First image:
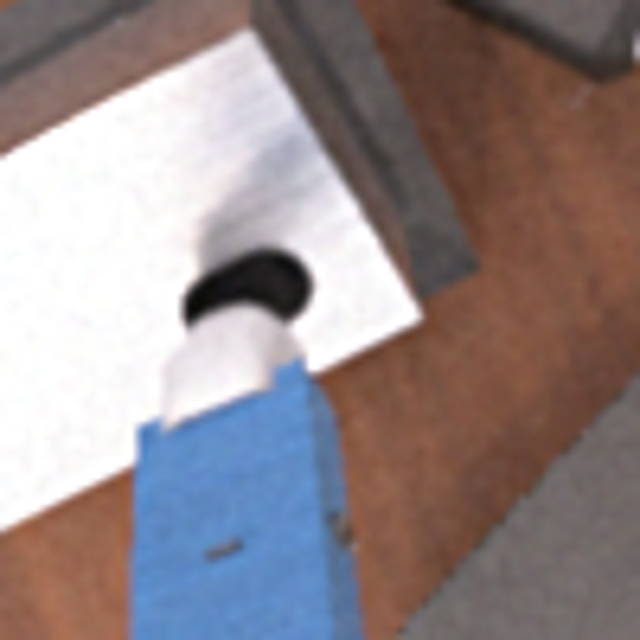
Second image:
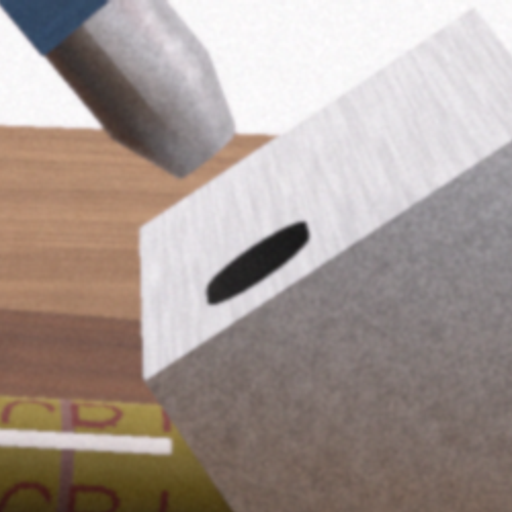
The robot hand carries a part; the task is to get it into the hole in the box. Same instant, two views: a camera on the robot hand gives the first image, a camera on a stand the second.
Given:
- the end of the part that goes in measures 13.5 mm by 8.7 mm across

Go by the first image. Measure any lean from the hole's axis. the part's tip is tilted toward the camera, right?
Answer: yes
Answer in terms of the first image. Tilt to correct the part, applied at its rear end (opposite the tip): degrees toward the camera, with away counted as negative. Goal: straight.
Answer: 6°
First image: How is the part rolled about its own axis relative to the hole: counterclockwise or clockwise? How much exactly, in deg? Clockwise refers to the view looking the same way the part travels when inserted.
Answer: 4° clockwise
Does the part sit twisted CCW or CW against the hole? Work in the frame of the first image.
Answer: It sits twisted 4° CW.
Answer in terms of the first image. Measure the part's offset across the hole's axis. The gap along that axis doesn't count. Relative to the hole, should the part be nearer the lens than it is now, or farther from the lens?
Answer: Farther
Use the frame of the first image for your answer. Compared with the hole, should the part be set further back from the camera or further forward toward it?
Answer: Further back
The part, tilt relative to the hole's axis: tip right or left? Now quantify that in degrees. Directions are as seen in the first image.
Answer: 1° left
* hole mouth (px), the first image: (246, 299)
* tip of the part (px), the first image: (229, 335)
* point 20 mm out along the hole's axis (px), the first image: (250, 403)
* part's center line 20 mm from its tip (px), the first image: (237, 468)
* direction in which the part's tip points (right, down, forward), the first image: [-0.04, -0.62, 0.78]
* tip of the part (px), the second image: (208, 151)
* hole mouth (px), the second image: (257, 262)
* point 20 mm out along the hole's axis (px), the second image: (103, 33)
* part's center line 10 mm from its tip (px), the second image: (119, 44)
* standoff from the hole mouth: 8.6 mm
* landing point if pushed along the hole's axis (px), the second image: (273, 248)
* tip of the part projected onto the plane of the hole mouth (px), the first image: (228, 293)
